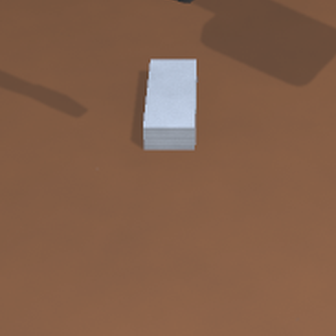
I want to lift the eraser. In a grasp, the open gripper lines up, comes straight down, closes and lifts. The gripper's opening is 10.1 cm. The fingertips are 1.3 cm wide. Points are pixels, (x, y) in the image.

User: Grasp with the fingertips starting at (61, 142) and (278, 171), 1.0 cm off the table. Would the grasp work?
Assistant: No
